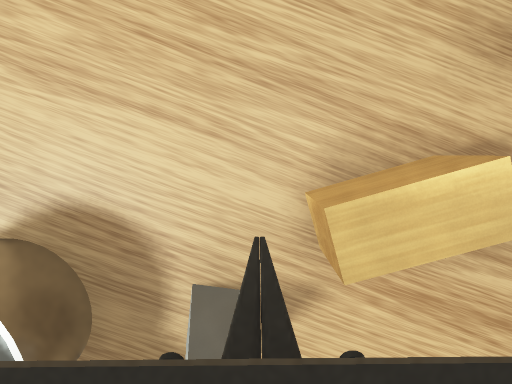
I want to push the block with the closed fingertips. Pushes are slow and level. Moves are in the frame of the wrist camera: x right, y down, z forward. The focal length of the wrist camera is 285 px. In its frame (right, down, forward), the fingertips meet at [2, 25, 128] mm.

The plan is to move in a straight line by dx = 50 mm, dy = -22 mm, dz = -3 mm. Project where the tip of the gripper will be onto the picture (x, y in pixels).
[375, 200]

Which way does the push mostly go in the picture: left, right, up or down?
right

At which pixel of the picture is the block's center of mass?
[396, 210]

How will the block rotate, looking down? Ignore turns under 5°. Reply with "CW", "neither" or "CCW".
CW

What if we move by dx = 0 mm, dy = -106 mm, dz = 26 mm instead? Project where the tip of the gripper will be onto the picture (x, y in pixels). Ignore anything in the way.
[259, 41]

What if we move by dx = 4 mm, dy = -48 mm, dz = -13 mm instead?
[269, 136]

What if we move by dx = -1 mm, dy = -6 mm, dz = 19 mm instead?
[258, 228]

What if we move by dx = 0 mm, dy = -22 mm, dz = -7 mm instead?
[260, 200]

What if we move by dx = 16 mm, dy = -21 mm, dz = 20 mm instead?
[289, 200]

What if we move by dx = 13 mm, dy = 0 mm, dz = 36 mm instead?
[281, 235]

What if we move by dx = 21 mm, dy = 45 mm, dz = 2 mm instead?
[305, 347]

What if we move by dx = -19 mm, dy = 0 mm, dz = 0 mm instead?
[217, 247]
